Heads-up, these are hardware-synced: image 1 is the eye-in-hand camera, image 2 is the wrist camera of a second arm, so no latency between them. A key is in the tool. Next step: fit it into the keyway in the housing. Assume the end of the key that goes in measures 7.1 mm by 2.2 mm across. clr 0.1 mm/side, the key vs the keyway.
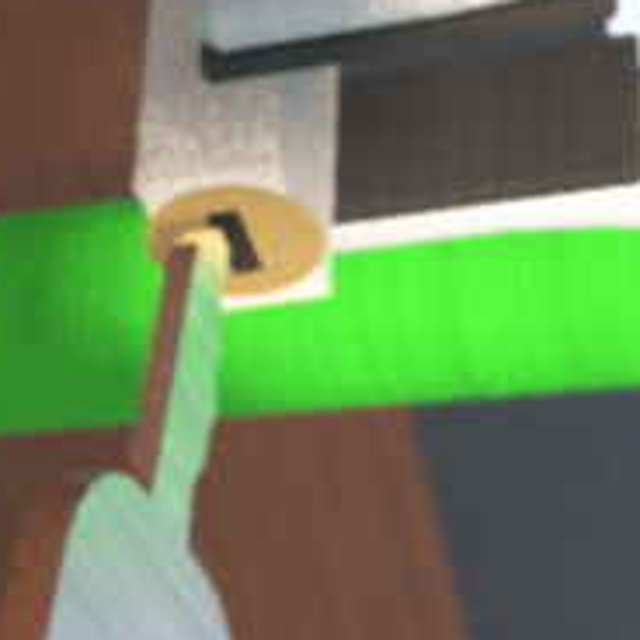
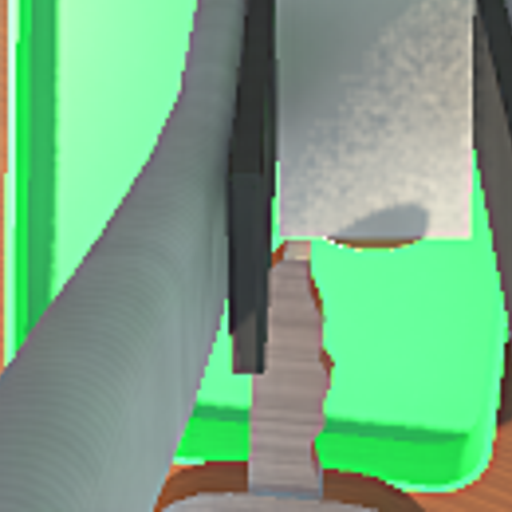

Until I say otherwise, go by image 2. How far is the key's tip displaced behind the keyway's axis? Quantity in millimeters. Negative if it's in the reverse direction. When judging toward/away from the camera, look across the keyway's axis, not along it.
-0.2
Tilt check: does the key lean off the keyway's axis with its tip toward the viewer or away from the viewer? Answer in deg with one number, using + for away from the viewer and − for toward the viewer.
-5
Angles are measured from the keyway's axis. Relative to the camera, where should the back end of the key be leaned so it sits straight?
Toward the camera
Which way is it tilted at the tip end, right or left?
right
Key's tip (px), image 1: (209, 241)
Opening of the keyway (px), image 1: (235, 242)
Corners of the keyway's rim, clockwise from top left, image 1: (204, 213), (237, 208), (265, 270), (233, 274)
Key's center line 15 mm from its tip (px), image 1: (176, 422)
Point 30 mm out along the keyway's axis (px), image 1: (212, 608)
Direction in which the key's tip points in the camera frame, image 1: [0.15, -0.89, 0.43]
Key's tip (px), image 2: (297, 249)
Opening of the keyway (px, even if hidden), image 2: (372, 197)
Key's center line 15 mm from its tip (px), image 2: (292, 397)
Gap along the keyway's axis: 4.6 mm
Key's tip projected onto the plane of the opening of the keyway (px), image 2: (297, 199)
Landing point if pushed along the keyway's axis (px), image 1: (212, 187)
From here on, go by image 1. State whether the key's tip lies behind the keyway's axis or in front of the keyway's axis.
In front
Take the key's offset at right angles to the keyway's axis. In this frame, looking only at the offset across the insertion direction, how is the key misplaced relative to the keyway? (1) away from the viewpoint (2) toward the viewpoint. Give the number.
2
